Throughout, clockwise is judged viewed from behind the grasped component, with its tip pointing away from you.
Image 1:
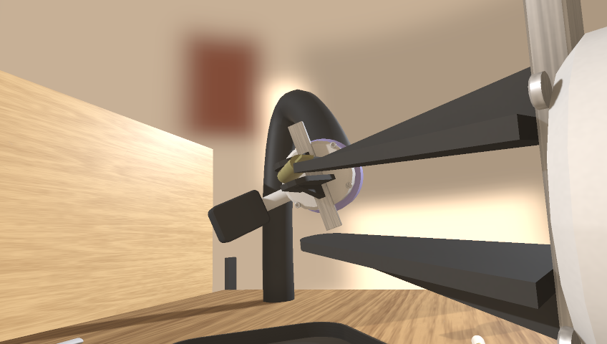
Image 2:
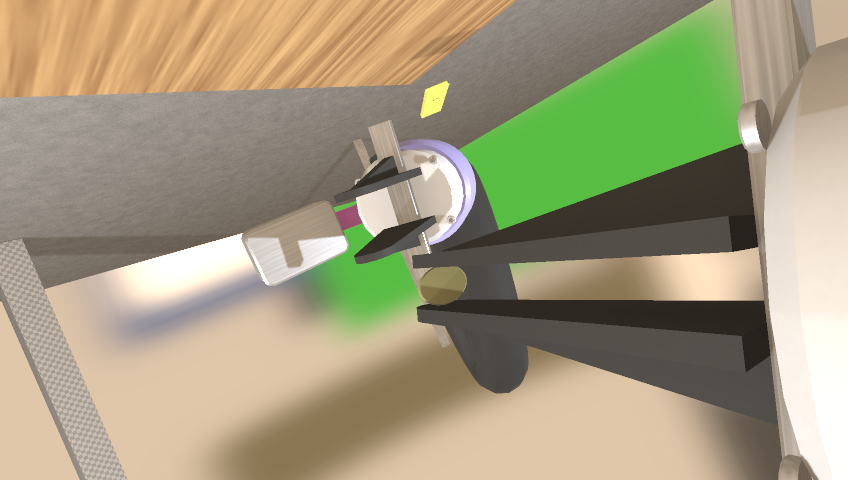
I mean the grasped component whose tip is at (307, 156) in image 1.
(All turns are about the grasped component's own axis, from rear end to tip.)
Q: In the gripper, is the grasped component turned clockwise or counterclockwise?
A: Counterclockwise
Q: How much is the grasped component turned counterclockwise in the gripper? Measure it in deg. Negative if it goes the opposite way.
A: 18
